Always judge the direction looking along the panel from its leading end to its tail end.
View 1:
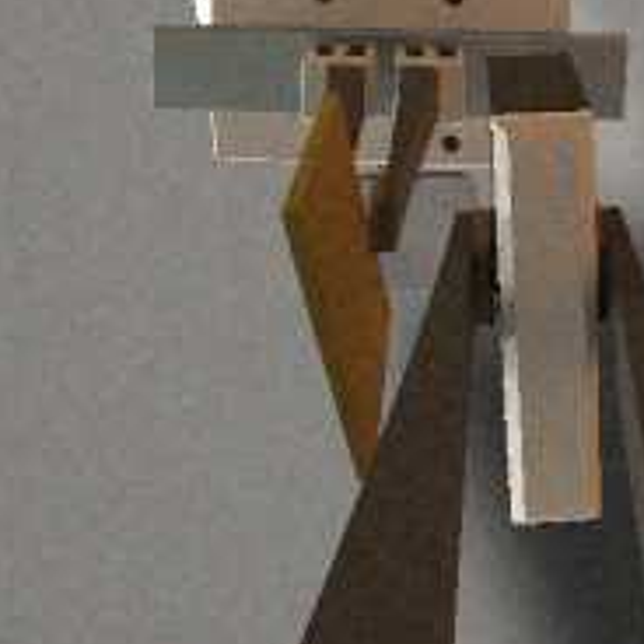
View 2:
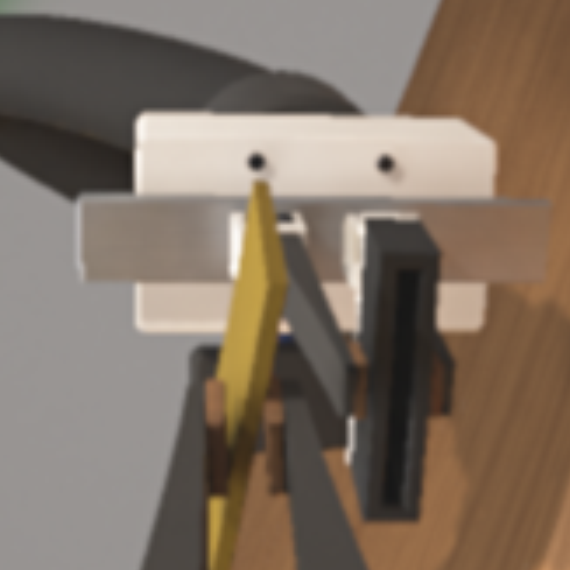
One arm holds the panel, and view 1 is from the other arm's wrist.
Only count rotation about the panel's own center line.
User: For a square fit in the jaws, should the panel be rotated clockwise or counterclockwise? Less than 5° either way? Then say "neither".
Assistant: Clockwise
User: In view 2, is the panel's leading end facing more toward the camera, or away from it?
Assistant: Away
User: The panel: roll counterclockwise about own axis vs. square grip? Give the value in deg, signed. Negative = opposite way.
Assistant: 12.8
